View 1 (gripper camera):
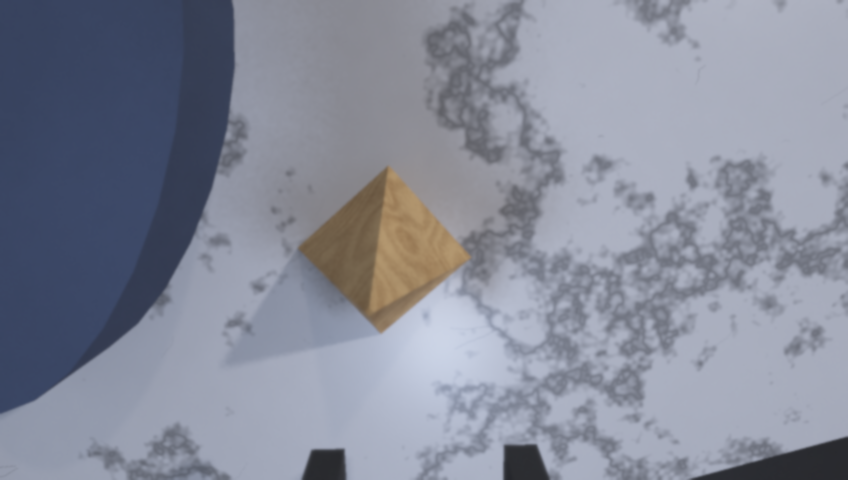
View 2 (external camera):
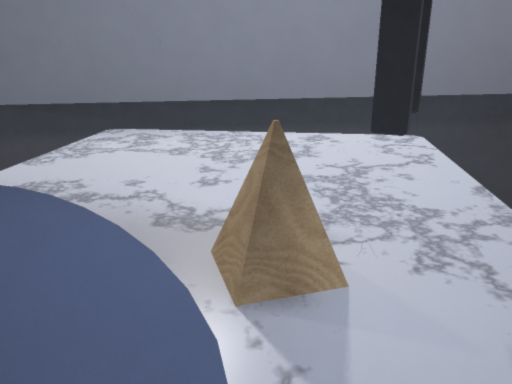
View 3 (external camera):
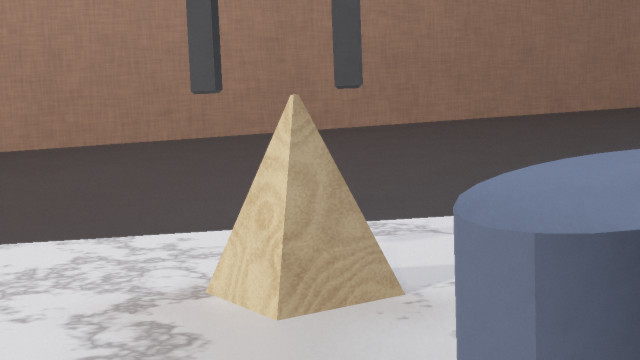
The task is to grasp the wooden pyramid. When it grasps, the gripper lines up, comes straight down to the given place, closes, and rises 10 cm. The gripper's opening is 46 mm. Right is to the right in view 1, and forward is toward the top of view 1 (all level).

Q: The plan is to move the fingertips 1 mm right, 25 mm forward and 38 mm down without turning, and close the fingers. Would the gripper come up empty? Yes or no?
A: Yes

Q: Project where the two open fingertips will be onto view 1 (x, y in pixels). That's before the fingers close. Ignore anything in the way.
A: (362, 331) and (491, 328)

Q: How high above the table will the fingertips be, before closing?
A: 30 mm

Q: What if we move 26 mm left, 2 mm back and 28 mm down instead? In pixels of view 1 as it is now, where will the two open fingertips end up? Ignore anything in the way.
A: (282, 417) and (414, 414)
